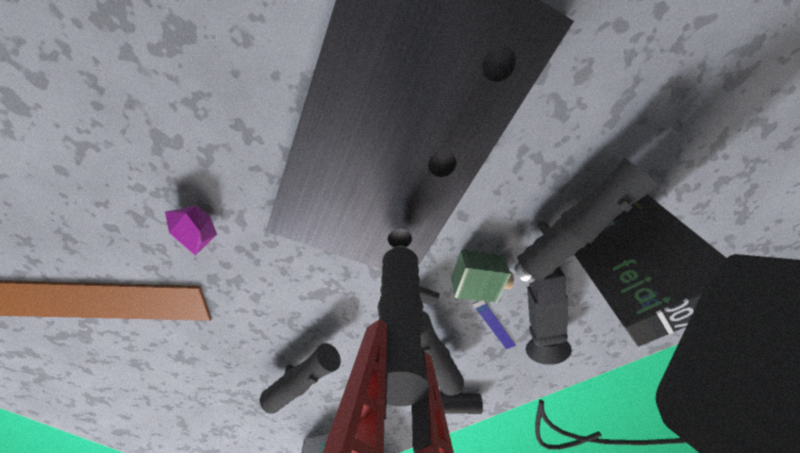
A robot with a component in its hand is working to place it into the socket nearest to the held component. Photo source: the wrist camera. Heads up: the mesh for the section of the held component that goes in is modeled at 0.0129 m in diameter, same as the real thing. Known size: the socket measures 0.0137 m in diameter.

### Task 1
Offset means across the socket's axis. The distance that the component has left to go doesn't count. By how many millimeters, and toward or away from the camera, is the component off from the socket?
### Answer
1.6 mm away from the camera.

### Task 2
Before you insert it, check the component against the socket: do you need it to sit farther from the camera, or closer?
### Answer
Closer

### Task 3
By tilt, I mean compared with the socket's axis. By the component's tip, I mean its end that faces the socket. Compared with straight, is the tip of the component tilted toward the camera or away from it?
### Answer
The tip is tilted 2° away from the camera.

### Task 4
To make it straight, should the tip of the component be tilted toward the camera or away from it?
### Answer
The tip should be tilted 2° toward the camera.

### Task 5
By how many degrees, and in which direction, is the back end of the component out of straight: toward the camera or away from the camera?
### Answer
2°, toward the camera
